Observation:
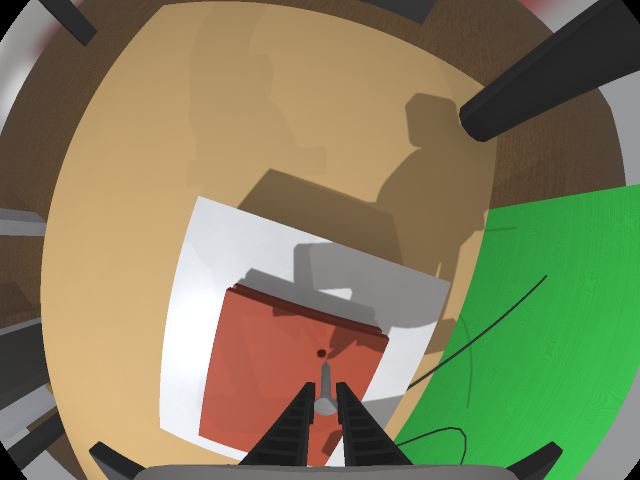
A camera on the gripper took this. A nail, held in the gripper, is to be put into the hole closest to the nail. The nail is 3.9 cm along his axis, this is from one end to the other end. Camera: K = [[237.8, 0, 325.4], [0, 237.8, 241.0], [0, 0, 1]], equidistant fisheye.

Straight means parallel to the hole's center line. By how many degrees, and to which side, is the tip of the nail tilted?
6° to the right
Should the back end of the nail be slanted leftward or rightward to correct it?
It should be slanted rightward.
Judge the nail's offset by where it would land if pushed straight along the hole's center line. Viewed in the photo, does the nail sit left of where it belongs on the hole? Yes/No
No
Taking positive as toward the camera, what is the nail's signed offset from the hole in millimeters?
-4.3 mm
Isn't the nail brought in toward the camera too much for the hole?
No
